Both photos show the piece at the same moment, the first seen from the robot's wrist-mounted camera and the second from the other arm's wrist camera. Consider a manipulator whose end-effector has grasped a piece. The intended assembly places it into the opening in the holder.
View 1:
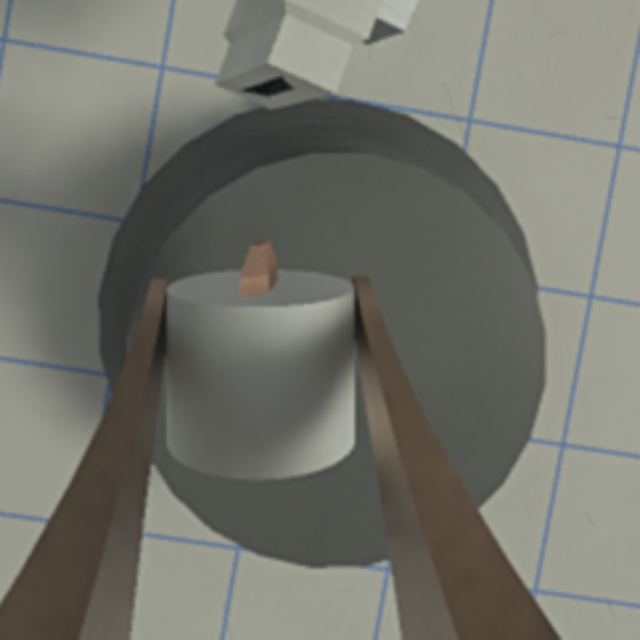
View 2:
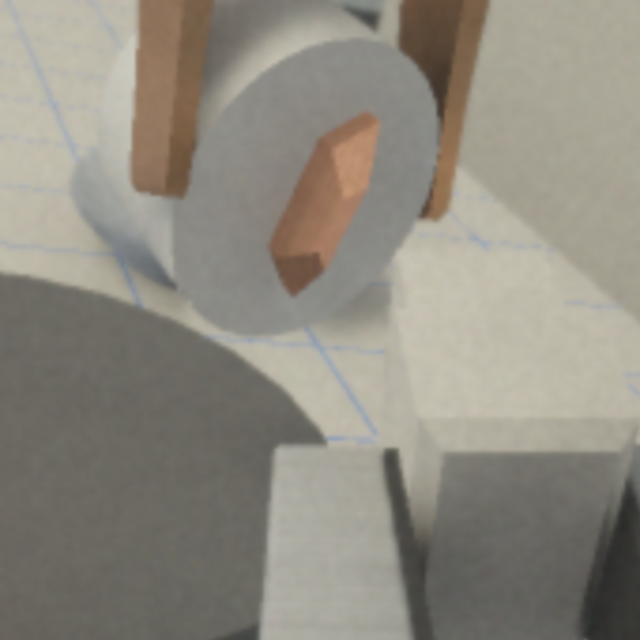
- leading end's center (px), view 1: (260, 242)
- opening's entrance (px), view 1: (269, 88)
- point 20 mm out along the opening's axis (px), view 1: (229, 197)
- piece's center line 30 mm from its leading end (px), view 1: (261, 421)
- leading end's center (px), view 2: (338, 227)
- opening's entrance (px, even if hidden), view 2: (449, 391)
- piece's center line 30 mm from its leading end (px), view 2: (227, 112)
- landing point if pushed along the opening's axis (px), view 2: (365, 383)
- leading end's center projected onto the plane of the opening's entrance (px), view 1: (309, 105)
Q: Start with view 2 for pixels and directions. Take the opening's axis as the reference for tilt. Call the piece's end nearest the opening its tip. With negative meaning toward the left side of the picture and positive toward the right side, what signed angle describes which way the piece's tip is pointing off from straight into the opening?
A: +22°
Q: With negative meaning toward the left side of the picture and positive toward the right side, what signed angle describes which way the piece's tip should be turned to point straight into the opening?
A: -22°
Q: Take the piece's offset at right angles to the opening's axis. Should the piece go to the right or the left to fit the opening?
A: It should go to the right.
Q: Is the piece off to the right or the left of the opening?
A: It's off to the left.
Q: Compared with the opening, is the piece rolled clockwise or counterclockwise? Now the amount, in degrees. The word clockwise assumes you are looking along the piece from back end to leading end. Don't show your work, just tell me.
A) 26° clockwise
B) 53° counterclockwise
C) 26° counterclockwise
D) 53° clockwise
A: C
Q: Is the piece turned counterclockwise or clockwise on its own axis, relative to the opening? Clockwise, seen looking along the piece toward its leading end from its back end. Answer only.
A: counterclockwise
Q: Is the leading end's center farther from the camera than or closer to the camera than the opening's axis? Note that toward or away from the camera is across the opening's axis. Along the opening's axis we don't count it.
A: closer
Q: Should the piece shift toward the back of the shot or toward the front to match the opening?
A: Toward the back
